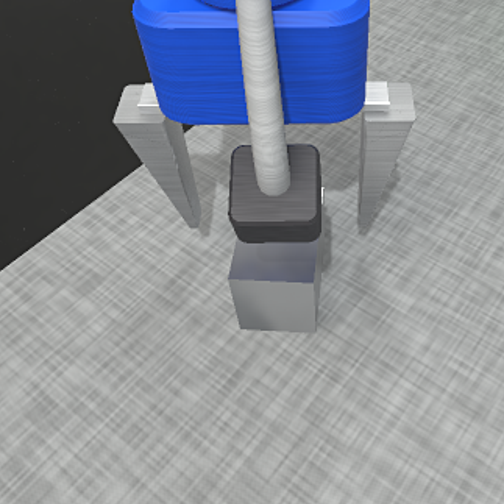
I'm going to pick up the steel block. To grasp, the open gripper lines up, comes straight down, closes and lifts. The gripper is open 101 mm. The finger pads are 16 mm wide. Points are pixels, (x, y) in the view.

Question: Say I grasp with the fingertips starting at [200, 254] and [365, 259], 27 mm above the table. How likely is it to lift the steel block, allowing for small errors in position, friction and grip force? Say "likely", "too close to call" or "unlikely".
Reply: likely
